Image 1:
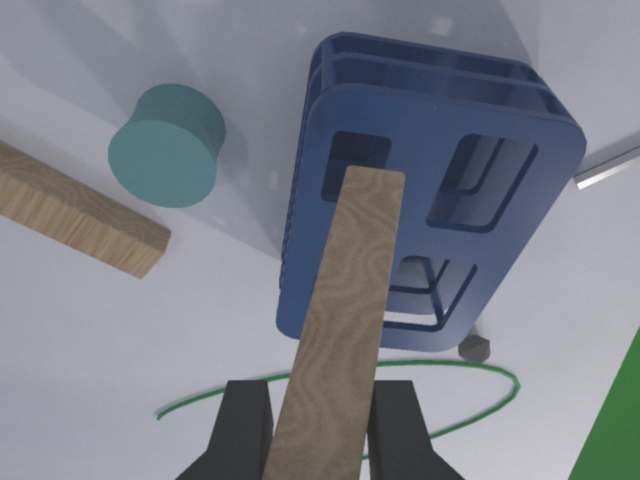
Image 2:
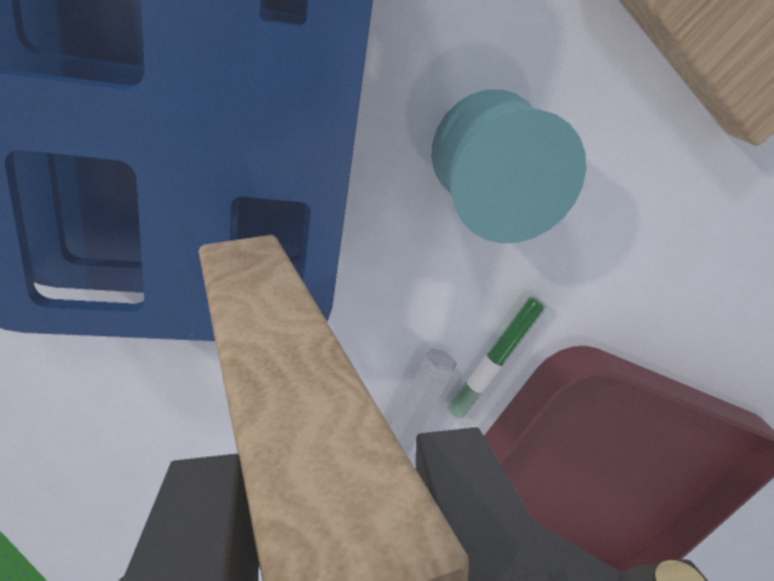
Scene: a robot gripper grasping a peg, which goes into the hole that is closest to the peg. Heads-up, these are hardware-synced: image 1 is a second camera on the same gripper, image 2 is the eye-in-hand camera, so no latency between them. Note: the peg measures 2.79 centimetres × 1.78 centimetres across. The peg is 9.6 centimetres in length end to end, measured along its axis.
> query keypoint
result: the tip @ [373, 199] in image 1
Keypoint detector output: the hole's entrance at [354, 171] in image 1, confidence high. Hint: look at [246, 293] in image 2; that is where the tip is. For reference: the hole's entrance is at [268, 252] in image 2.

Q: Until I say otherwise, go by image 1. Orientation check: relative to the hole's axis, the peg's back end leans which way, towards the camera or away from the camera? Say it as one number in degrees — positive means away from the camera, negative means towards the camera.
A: 4
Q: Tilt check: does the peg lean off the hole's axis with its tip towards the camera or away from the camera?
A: Towards
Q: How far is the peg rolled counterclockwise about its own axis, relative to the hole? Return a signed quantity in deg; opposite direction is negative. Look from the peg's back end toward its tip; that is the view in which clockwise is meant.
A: 9
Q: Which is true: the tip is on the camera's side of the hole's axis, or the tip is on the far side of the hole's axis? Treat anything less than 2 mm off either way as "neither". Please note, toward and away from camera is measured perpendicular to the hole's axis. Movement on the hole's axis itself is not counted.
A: neither
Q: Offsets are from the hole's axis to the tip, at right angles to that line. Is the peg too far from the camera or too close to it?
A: Too close to the camera, by 0.8 mm.
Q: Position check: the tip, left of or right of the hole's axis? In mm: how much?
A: Right, 5.1 mm
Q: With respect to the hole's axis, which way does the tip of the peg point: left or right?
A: Right
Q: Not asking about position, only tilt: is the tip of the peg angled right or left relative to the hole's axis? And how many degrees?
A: Right, 13°
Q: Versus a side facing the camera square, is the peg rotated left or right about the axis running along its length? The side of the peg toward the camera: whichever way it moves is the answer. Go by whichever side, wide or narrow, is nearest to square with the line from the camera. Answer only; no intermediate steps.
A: Left
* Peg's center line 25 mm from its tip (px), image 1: [360, 259]
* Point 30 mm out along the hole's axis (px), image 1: [359, 227]
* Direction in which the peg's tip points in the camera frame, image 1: [0.22, -0.75, 0.63]
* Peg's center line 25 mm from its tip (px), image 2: [263, 341]
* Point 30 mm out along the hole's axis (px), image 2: [264, 313]
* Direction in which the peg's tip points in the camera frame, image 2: [-0.35, -0.39, 0.85]
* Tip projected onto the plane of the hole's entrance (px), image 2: [250, 259]
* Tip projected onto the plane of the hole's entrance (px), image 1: [368, 167]
